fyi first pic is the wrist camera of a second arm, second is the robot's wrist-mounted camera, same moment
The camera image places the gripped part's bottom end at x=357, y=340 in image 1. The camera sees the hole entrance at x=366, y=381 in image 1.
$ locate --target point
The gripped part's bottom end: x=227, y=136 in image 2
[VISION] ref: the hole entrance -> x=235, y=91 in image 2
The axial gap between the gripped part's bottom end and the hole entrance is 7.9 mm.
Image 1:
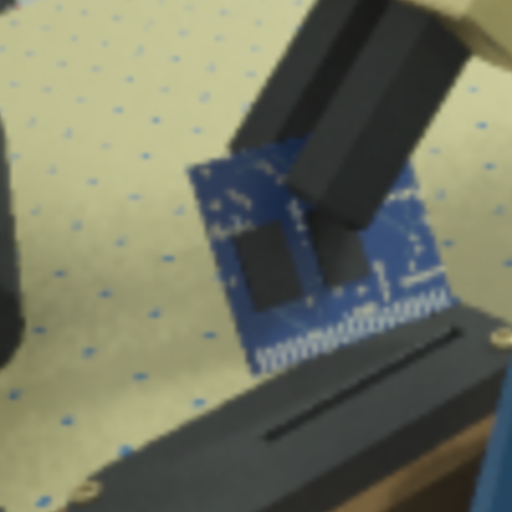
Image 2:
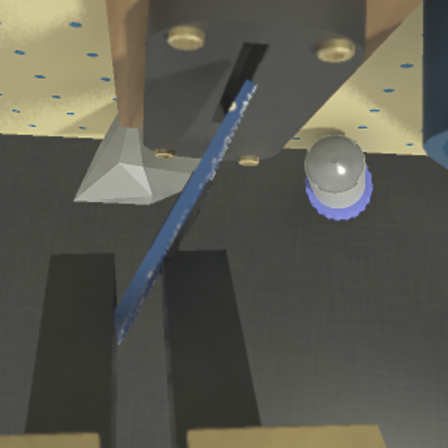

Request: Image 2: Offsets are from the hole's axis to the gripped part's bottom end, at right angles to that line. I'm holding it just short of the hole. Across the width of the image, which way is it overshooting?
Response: To the left.
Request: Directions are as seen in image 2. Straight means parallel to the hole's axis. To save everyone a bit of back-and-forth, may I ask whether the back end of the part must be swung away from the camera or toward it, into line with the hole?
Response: Away
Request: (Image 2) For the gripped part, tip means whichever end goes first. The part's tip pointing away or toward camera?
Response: away
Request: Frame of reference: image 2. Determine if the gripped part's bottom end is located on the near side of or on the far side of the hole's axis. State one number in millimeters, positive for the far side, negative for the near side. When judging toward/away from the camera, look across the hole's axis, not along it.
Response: -0.4
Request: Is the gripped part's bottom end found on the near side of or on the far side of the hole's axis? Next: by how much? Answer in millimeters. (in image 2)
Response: Near side, 0.4 mm
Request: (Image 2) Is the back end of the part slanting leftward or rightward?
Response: It slants leftward.
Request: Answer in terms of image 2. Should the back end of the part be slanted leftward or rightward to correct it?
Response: It should be slanted rightward.
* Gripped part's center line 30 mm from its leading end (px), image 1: x=306, y=172
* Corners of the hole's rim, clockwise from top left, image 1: x=258, y=435, x=454, y=326, x=466, y=332, x=269, y=442
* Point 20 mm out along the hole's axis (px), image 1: x=348, y=281
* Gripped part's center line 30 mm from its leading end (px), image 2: x=137, y=296
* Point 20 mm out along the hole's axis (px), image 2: x=228, y=210
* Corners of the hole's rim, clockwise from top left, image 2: x=244, y=42, x=269, y=44, x=228, y=125, x=211, y=123
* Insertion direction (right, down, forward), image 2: [0.08, -0.98, 0.19]
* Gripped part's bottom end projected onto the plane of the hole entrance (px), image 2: x=230, y=90
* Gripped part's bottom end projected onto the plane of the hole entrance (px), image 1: x=364, y=379
